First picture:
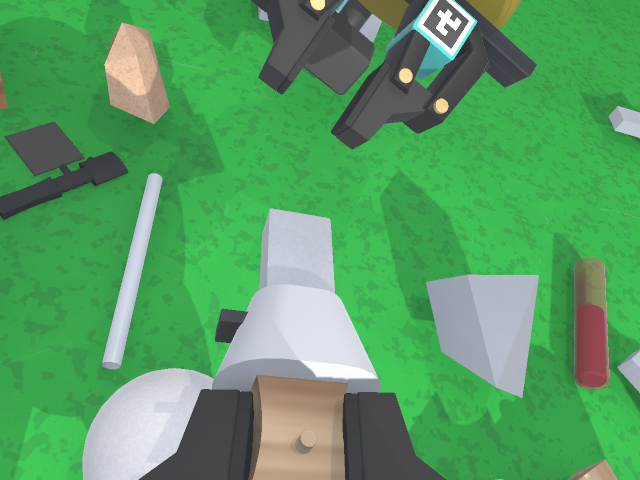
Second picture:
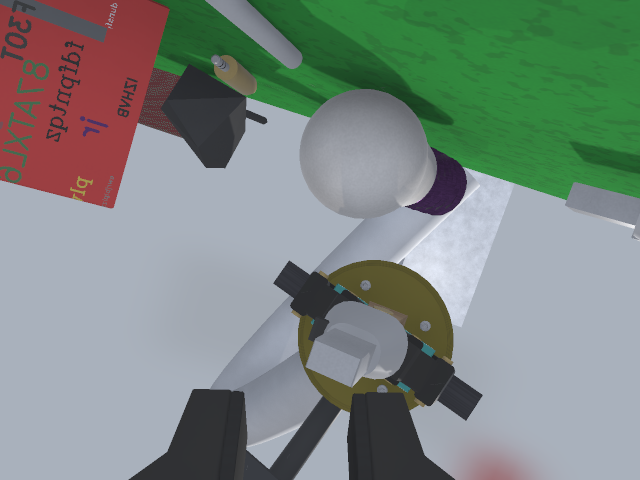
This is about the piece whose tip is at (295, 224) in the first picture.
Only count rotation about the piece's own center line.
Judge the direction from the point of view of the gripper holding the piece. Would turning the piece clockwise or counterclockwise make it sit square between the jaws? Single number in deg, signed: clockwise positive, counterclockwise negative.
-14
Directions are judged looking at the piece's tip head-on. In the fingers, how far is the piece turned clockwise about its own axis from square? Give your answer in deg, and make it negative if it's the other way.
-14
